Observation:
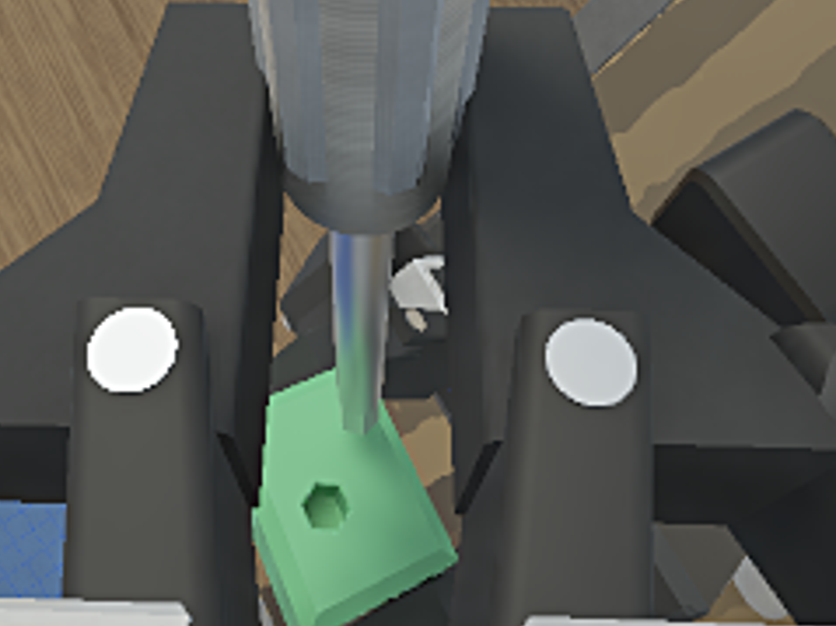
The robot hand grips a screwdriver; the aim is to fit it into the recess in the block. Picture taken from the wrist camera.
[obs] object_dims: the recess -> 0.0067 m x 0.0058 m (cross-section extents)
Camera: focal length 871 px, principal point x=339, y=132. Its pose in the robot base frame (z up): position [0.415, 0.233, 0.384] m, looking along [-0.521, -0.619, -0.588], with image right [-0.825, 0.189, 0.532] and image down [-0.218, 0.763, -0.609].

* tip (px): x=358, y=416
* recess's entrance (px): x=326, y=506
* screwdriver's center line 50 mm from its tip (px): x=361, y=254
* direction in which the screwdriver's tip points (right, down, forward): [0.01, 0.57, 0.82]
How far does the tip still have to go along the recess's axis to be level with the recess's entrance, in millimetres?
Unclear when looking along the axis: roughly 2 to 16 mm. A look from the side would help.
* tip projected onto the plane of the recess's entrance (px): x=352, y=428
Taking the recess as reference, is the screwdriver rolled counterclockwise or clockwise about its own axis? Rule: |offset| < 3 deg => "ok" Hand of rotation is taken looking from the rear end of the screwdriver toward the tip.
clockwise
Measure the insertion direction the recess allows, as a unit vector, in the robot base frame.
[-0.45, -0.11, -0.89]
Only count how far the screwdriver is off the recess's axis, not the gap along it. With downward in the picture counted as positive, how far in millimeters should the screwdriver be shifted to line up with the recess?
+10.9 mm
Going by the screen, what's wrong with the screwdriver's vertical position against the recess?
It's high
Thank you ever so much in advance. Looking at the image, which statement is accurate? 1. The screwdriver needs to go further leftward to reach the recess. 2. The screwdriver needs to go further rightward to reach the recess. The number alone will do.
1
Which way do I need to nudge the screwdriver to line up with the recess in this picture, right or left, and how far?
Left, 3.8 mm
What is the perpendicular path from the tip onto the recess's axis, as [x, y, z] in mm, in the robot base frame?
[4.6, 10.0, -3.6]
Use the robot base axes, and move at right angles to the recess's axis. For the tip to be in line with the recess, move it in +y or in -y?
+y
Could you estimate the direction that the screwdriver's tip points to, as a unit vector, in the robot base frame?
[-0.56, -0.07, -0.82]
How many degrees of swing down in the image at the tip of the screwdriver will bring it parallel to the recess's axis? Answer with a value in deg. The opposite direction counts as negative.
-1.3
